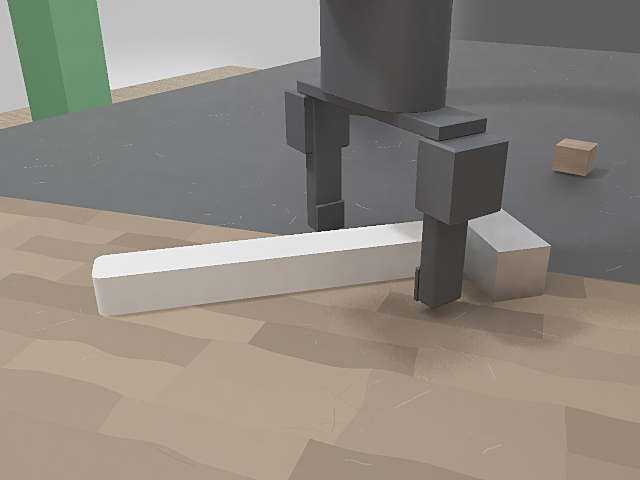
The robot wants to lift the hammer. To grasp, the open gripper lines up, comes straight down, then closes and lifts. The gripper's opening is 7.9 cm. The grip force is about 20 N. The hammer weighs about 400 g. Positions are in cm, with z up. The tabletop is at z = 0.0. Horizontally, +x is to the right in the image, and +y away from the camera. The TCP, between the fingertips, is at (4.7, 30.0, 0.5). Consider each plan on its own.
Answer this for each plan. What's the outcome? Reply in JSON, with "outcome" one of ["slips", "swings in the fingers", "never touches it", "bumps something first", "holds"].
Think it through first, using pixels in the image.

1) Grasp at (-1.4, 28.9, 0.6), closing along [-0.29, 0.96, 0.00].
Open fingertips: (231, 237) and (264, 314)
Their height above the table: 0.6 cm
Way in: clear.
The fingers overlap it by 1.3 cm from their tips.
Width at the pads: 2.3 cm
Once gripped, the pads press on it about 5° from head-on.
Weight: about 400 g
Center of mass: (461, 240), 10.4 cm horizontally from the middle of where it's gripped
That's more twist than the pads can resist.
Answer: {"outcome": "swings in the fingers"}

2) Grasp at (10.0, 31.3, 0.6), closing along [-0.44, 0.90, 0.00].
Open fingertips: (432, 218) and (536, 279)
Their height above the table: 0.6 cm
Way in: a finger hits the hammer at (528, 247).
Answer: {"outcome": "bumps something first"}

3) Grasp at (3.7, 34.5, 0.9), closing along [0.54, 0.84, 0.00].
Open fingertips: (311, 243) and (385, 195)
Their height above the table: 0.9 cm
Way in: a finger hits the hammer at (320, 232).
Answer: {"outcome": "bumps something first"}

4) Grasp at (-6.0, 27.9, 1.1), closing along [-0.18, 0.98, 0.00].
Open fingertips: (146, 237) and (133, 320)
Their height above the table: 1.1 cm
Way in: clear.
The fingers overlap it by 0.8 cm from their tips.
Width at the pads: 2.2 cm
Once gripped, the pads press on it head-on.
Weight: about 400 g
Center of mass: (461, 240), 15.2 cm horizontally from the middle of where it's gripped
That's more twist than the pads can resist.
Answer: {"outcome": "swings in the fingers"}

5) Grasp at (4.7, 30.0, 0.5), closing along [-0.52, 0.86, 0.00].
Open fingertips: (331, 231) and (428, 294)
Their height above the table: 0.5 cm
Way in: clear.
The fingers overlap it by 1.3 cm from their tips.
Width at the pads: 2.8 cm
Once gripped, the pads press on it head-on.
Weight: about 400 g
Center of mass: (461, 240), 4.2 cm horizontally from the middle of where it's gripped
The pads can hold that.
Answer: {"outcome": "holds"}
